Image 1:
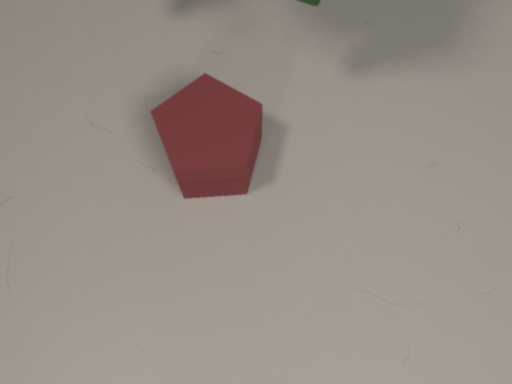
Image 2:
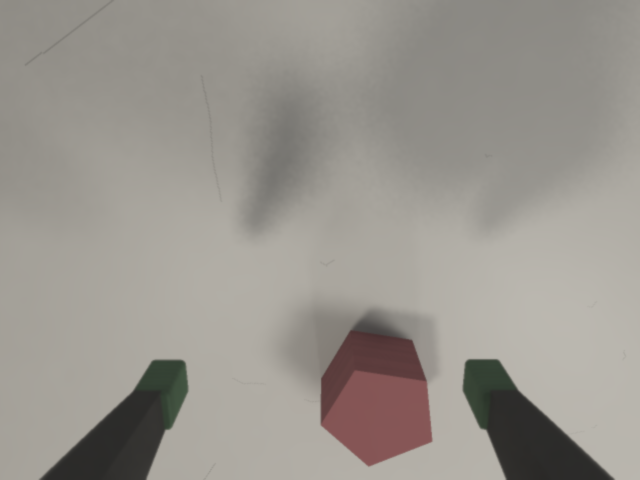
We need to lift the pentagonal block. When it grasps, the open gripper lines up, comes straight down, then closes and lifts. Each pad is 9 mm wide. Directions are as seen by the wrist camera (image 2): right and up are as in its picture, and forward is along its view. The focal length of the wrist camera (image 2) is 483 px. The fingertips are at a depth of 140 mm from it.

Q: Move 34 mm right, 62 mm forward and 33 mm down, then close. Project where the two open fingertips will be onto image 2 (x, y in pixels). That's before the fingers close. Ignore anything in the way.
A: (309, 411) and (499, 411)

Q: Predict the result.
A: It's held firmly, and lifts cleanly.
